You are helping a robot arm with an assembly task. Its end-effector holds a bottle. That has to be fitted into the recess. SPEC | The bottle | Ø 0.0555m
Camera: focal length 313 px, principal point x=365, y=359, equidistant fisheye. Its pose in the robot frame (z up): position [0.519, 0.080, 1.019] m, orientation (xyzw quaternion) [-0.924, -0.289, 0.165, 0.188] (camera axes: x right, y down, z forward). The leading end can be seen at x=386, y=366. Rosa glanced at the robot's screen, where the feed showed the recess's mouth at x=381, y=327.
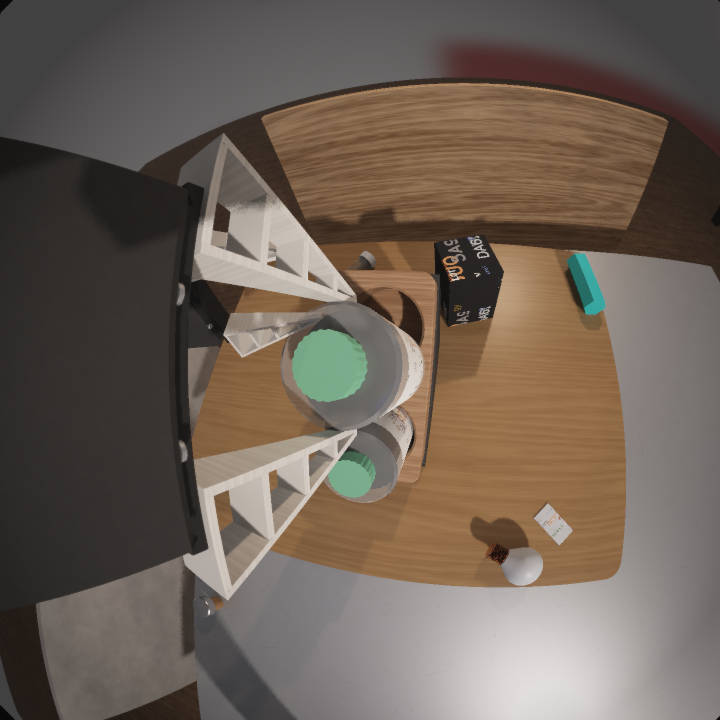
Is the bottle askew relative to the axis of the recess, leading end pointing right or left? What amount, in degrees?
Right, 1.0 degrees
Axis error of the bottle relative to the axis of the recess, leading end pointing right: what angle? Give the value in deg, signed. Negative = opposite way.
1.0
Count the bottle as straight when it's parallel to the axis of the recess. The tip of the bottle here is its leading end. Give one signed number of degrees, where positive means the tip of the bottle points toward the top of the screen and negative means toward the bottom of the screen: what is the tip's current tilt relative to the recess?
-11.9
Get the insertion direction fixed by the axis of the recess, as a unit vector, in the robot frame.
[-0.27, 0.54, -0.80]
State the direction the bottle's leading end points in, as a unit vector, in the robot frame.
[-0.17, 0.39, -0.91]
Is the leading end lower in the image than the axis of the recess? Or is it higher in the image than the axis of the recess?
Lower
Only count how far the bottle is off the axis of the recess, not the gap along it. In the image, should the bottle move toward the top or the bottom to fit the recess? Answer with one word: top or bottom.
top
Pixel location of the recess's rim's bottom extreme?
x=381, y=367
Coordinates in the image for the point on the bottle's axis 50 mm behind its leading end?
x=366, y=366
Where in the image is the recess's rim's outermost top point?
x=381, y=287
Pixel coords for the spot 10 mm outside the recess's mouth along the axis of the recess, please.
x=378, y=328
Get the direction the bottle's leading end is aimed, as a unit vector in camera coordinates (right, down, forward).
[0.28, 0.03, 0.96]
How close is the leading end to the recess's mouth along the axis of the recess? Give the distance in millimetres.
Can't tell exactly when looking along the axis: roughly 0 to 18 mm. A side view would help.
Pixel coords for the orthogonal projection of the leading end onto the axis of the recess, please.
x=377, y=329
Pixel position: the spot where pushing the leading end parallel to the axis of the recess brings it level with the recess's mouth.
x=390, y=363
